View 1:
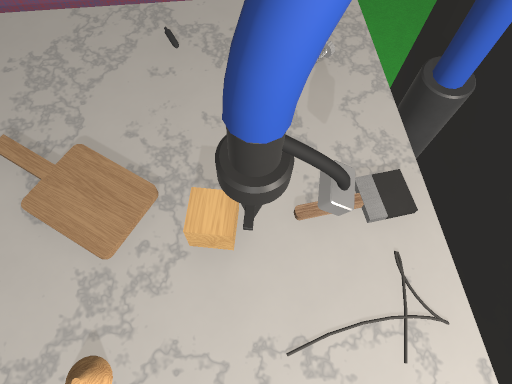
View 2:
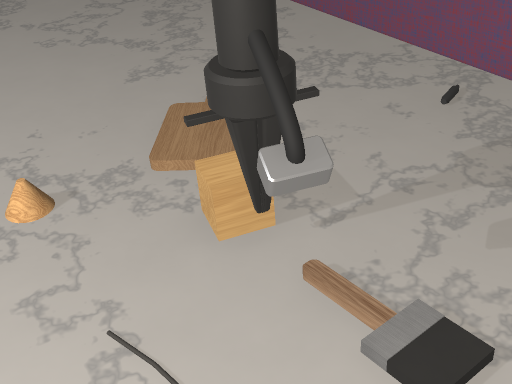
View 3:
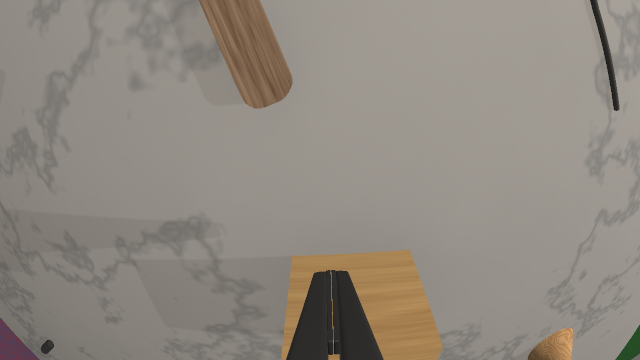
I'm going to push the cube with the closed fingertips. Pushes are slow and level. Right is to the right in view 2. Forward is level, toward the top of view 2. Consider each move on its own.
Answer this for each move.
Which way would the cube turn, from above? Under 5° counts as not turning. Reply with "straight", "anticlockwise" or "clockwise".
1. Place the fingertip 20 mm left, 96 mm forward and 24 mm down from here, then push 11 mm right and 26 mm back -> clockwise
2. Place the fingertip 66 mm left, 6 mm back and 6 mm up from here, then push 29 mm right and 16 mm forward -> anticlockwise
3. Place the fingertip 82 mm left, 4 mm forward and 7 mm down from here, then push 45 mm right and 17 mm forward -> anticlockwise
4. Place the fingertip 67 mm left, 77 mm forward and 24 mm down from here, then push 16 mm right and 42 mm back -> anticlockwise
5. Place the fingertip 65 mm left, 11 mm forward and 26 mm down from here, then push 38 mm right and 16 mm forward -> anticlockwise
